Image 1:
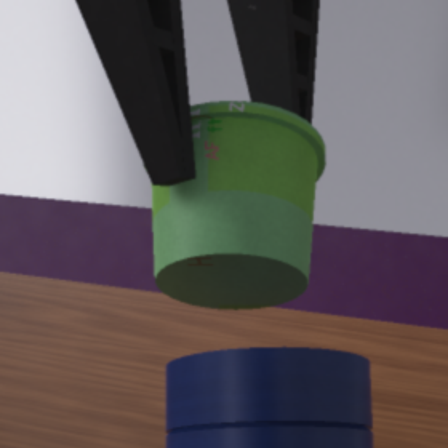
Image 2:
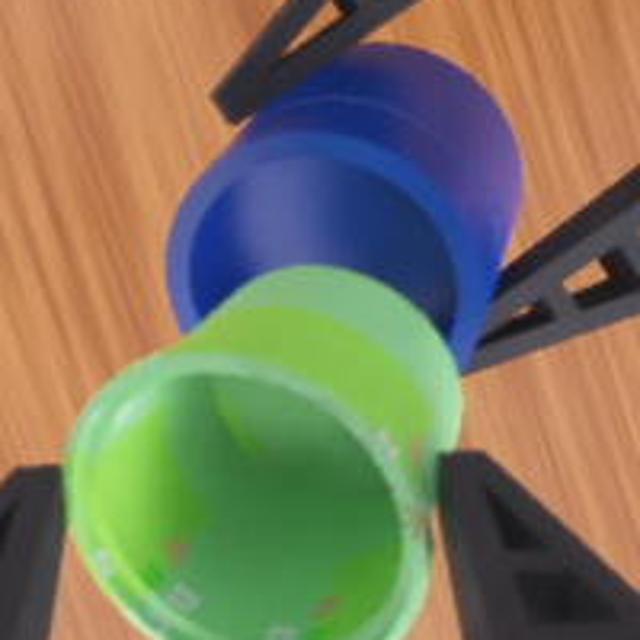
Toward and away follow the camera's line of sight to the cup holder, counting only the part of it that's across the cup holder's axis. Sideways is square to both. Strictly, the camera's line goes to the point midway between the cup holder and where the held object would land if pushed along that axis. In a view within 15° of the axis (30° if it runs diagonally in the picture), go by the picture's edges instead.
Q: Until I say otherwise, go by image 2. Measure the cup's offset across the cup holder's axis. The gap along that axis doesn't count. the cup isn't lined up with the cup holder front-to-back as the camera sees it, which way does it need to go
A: forward, toward the camera

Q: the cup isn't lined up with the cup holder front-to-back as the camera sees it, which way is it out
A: back, away from the camera

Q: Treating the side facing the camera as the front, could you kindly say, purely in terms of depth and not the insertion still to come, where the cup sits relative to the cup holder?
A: Behind it

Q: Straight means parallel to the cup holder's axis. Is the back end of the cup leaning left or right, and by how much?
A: Left, 4.1°

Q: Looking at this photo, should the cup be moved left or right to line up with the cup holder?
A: It should be moved left.

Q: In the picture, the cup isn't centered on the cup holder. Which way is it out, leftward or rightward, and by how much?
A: Rightward, 5.7 mm

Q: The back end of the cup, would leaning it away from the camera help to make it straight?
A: No

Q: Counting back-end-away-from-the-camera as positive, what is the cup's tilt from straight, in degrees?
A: 3.9 degrees

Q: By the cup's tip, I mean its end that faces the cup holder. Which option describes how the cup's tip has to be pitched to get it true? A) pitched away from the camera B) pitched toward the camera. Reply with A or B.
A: A
